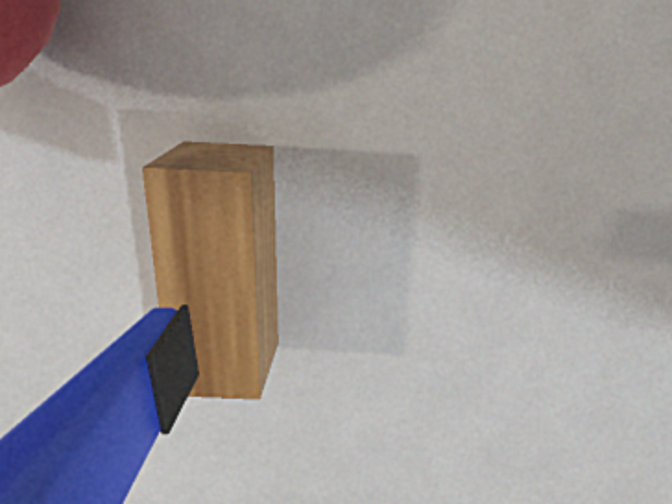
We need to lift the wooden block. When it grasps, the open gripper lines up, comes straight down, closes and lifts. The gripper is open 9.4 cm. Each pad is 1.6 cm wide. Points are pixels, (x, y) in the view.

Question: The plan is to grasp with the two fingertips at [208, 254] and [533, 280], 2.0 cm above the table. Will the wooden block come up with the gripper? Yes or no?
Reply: No
